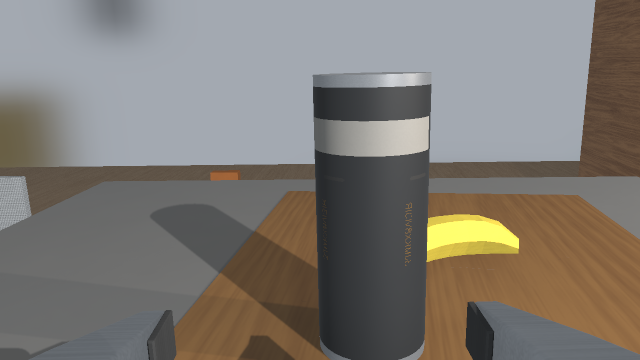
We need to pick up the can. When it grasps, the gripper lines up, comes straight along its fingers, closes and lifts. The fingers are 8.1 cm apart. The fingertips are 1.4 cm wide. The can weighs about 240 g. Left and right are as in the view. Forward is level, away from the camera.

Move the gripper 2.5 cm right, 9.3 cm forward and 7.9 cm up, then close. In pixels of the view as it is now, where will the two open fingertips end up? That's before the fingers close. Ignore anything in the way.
(280, 46) and (470, 41)

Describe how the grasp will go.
The fingers miss it, and close on air.
